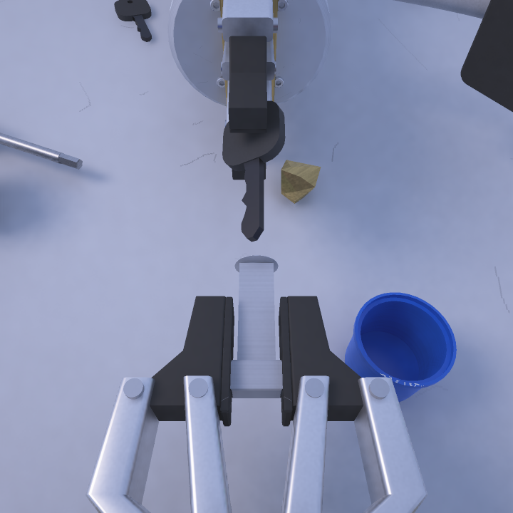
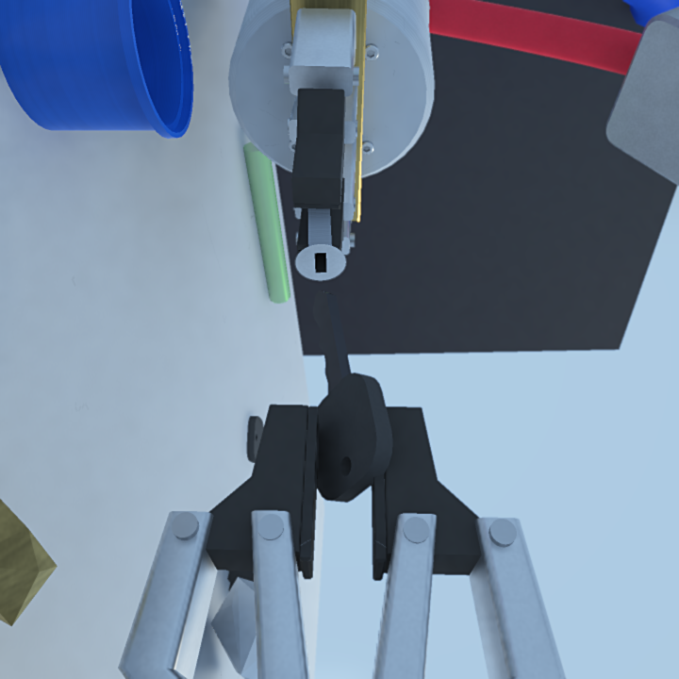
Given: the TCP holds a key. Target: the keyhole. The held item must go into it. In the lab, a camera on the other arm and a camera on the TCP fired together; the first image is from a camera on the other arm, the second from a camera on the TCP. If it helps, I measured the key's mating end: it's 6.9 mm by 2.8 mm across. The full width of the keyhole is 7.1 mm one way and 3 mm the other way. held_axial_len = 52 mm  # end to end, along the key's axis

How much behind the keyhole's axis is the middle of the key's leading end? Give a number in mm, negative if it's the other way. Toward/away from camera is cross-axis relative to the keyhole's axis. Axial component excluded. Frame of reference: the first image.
-0.1
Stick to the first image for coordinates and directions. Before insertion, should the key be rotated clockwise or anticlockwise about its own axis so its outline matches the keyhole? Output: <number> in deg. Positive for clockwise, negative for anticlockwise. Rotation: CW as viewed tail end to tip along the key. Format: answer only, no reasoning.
-31
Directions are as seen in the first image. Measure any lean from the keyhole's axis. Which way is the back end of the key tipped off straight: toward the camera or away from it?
The back end is tipped toward the camera.
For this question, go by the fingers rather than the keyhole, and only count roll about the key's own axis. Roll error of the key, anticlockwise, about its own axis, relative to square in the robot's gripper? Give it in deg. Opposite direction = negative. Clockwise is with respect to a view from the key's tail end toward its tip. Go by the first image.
-31
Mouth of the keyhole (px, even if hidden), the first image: (256, 266)
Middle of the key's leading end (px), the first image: (252, 239)
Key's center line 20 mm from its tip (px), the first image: (252, 185)
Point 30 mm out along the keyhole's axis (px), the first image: (256, 188)
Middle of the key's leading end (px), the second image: (322, 294)
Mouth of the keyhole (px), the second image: (320, 262)
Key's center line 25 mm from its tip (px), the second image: (337, 376)
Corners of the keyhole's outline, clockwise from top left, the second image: (314, 252), (326, 252), (326, 272), (315, 272)
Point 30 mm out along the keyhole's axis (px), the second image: (323, 357)
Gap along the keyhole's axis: 9.6 mm
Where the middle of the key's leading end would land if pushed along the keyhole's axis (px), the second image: (321, 266)
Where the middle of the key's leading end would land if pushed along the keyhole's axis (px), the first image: (251, 266)
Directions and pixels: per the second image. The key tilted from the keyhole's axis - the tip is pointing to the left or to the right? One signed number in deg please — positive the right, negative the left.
-6
